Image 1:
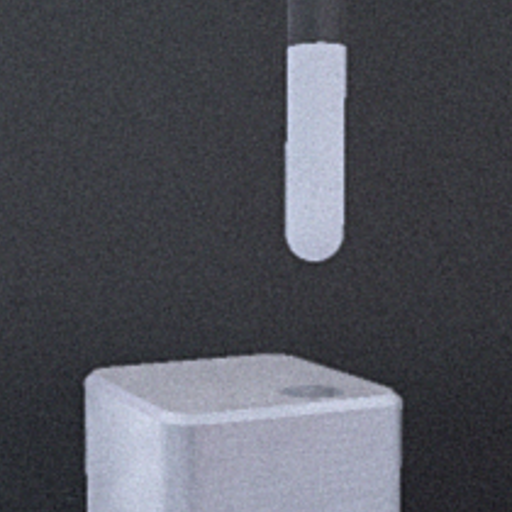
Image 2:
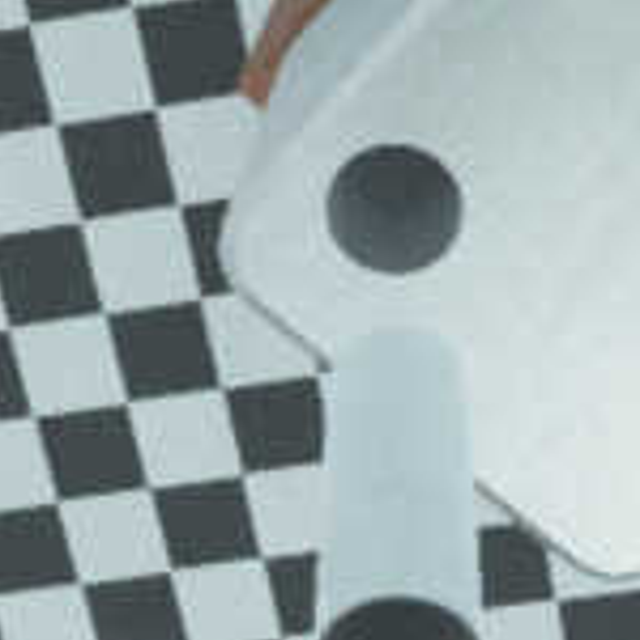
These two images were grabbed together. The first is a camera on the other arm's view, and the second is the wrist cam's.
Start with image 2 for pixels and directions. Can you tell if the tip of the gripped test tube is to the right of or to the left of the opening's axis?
right
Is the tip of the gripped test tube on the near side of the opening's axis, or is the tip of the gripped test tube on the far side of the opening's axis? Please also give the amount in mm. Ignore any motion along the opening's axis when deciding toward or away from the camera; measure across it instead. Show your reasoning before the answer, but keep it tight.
Image 2: leading end at (397,360), opening at (394,210)
Image 1: leading end at (314,260), opening at (311,391)
Let g be the gap along the axis, d the offset away from image 2's camera, and s the offset to the right in image 2
s ≈ 1.9 mm
In image 2 it looks 12.9 mm out along the axis: 0.32 g + 0.95 d - 0.01 s = 12.9
In image 1 it looks 27.8 mm out along the axis: 0.98 g + 0.17 d + 0.09 s = 27.8
Solving: g = 27.4 mm, d = 4.4 mm
=> far side, 4.4 mm
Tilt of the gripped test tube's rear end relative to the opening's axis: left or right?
right
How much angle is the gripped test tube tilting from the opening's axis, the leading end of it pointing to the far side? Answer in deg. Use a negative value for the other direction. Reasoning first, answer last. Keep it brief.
If it were straight, the gripped test tube would be seen about 23° from end-on
It's seen about 29° from end-on
Its rear end leans 29 - 23 = 6° to the far side, so its leading end points to the near side
=> -6
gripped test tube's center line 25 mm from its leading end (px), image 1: (315,140)
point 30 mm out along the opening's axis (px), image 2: (379,320)
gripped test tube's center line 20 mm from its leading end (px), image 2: (398,481)
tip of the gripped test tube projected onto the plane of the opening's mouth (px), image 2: (408,255)
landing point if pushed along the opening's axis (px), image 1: (313,387)
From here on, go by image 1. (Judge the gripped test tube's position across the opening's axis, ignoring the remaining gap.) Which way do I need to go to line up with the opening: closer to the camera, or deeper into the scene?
Closer to the camera.
